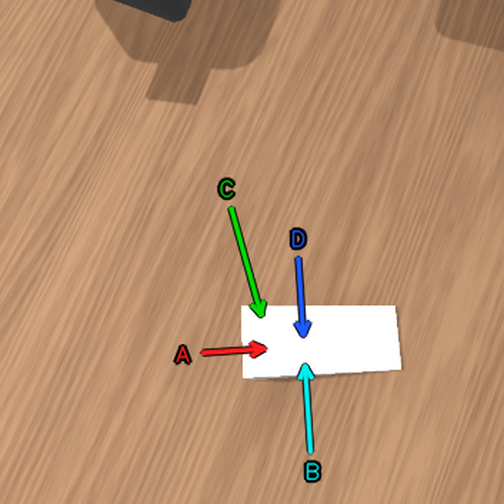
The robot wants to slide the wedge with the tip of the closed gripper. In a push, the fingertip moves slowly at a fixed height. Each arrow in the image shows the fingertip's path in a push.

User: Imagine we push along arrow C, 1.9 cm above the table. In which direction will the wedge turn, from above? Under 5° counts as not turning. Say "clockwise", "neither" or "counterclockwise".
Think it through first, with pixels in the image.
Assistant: The push goes from [231, 208] to [261, 314].
In the image, it goes mostly down.
The center of mass is at [303, 341].
The push's line passes left of the center of mass.
Pushing down, left of the center of mass, turns it counterclockwise.
Answer: counterclockwise
